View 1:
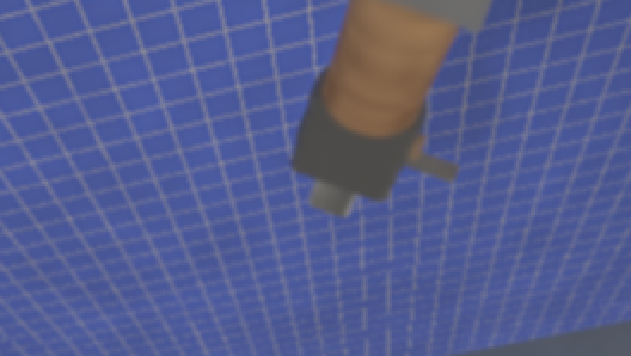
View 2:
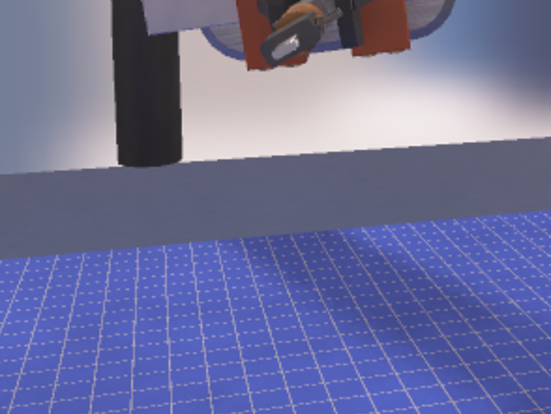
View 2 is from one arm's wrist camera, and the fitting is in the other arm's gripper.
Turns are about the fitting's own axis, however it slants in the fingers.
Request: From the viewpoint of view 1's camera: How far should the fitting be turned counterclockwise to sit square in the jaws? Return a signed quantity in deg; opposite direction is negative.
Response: 22

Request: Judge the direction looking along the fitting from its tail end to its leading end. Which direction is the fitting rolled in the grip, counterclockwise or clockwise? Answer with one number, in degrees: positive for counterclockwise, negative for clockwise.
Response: -22

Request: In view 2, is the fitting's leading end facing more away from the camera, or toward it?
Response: toward
